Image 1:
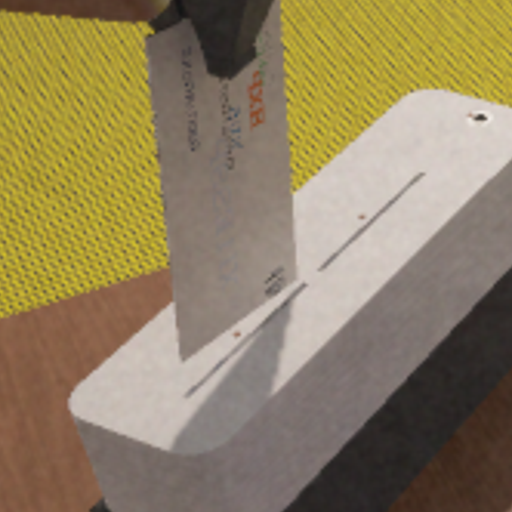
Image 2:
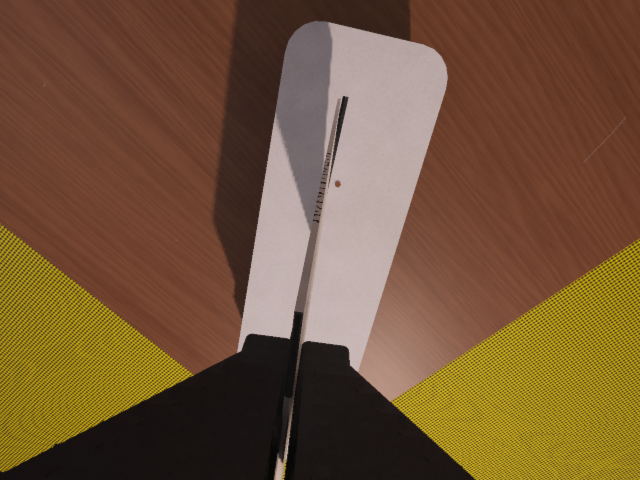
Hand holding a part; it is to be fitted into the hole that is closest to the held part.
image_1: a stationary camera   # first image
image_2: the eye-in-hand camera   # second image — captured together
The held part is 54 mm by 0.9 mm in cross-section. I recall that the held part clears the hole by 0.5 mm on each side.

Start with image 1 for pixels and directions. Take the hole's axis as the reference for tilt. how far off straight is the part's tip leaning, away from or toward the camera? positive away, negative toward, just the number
-7°
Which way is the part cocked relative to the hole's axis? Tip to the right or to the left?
left
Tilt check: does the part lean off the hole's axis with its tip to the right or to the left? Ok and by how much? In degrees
left, 9 degrees
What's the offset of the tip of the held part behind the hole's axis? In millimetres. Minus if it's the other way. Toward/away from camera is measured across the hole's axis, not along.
-0.3
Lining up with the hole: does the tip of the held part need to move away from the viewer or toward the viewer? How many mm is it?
away, 0.3 mm
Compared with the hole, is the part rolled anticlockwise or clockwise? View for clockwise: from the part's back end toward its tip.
anticlockwise
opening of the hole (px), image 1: (247, 338)
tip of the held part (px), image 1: (241, 319)
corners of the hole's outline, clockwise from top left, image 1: (183, 395), (302, 283), (308, 284), (189, 397)
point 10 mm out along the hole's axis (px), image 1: (240, 309)
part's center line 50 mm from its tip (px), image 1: (226, 145)
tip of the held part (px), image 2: (326, 185)
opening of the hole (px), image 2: (326, 181)
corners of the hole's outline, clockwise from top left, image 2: (342, 97), (348, 98), (313, 254), (308, 253)
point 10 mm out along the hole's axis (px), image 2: (326, 189)
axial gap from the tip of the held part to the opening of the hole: 6.9 mm
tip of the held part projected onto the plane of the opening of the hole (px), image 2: (327, 180)
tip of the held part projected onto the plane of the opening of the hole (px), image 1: (247, 339)
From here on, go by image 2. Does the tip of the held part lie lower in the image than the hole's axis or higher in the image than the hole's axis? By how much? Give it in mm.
higher, 0.4 mm
